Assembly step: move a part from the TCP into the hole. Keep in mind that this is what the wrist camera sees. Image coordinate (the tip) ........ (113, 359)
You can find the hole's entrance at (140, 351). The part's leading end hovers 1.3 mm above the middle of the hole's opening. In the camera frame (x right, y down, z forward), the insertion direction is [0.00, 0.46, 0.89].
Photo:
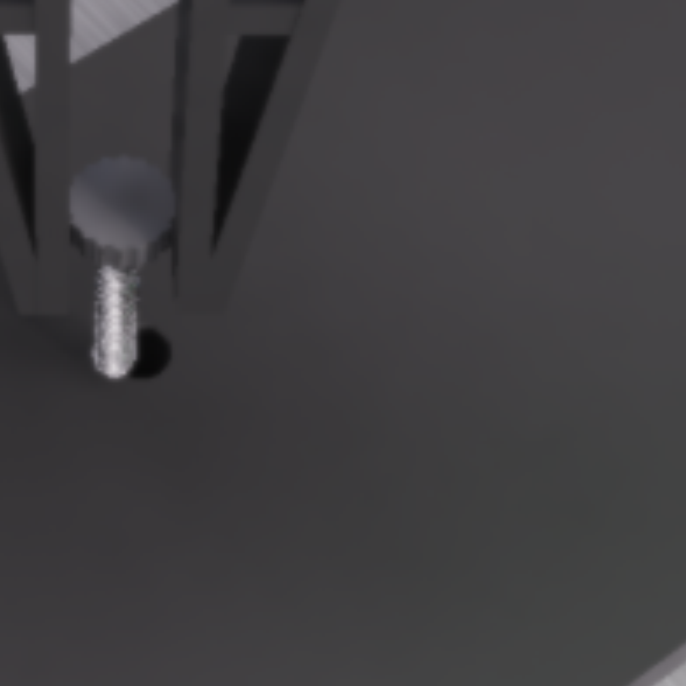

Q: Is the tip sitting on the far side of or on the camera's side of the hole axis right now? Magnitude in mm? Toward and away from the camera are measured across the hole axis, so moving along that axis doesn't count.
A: camera's side, 1.4 mm
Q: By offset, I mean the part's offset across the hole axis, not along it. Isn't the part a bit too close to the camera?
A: Yes
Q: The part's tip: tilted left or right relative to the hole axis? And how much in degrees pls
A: right, 1°
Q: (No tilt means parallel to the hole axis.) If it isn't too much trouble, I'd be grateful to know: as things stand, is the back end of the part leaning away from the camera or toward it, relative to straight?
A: Away
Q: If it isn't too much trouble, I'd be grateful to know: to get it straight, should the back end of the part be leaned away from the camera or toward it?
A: Toward
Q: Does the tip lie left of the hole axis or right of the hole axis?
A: left
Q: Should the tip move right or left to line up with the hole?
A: right
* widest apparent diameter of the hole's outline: 57 px
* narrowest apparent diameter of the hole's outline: 52 px
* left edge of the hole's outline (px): (112, 349)
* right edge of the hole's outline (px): (169, 353)
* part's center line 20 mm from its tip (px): (121, 208)
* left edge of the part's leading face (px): (92, 358)
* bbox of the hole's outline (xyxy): [112, 325, 169, 377]
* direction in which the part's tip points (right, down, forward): [0.00, 0.53, 0.85]
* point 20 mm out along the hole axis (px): (153, 224)
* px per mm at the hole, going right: 13.7
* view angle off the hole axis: 24°
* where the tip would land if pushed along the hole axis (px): (113, 367)
